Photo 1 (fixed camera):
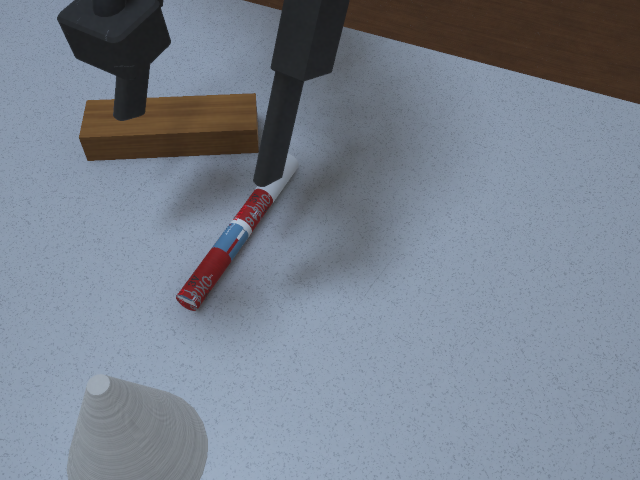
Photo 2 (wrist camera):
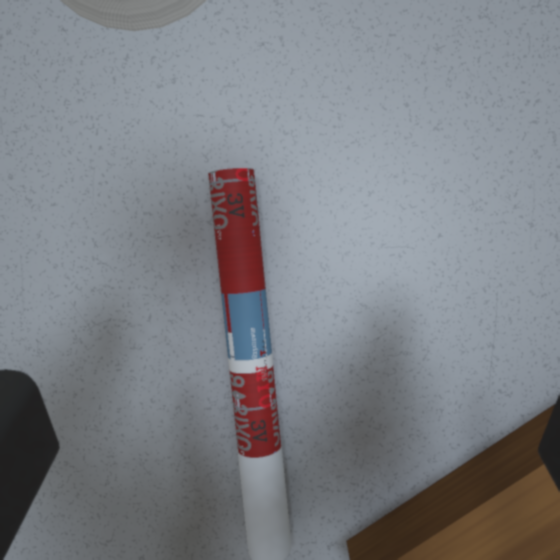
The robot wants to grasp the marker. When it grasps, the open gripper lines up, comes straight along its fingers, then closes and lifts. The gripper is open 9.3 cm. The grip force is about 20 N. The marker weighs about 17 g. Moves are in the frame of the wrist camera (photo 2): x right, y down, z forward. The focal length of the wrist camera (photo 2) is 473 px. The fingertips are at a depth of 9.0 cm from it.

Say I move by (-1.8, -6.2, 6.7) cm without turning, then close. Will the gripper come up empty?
Yes
